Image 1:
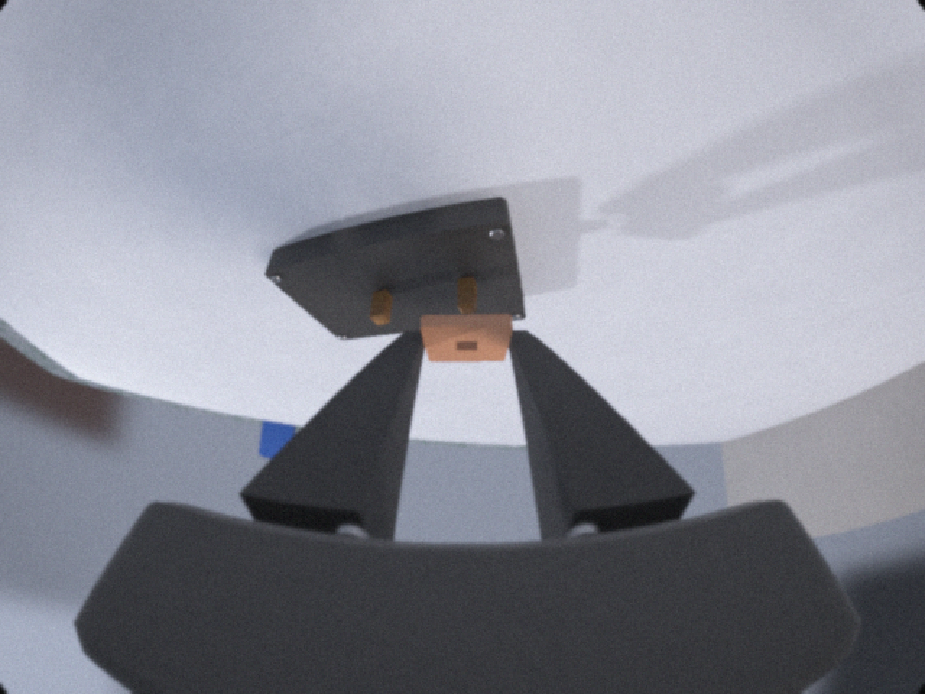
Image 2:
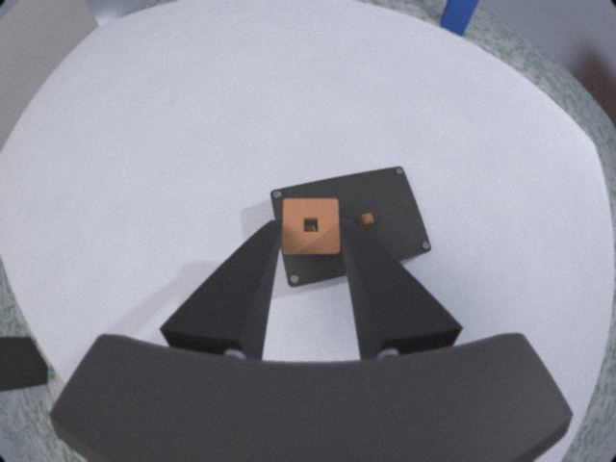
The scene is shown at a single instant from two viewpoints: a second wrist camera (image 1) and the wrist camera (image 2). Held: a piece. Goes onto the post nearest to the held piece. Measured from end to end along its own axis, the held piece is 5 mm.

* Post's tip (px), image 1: (467, 311)
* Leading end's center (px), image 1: (466, 335)
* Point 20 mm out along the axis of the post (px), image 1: (467, 353)
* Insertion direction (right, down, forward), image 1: [0.00, -0.91, 0.42]
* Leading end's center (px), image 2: (310, 227)
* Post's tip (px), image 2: (310, 230)
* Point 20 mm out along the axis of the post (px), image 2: (310, 221)
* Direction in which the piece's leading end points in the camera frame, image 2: [0.02, 0.26, 0.97]
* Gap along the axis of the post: 12.0 mm
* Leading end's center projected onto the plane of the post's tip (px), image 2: (310, 231)
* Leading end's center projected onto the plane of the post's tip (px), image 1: (466, 310)
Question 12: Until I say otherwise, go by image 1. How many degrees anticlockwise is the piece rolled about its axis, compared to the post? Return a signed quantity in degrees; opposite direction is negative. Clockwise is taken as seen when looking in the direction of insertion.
-13
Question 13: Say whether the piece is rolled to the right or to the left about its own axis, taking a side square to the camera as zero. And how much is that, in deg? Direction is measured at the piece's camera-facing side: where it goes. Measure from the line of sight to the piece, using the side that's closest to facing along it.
0 degrees
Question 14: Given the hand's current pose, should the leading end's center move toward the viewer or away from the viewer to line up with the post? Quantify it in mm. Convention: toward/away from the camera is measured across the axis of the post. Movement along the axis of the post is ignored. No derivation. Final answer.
0.9 mm away
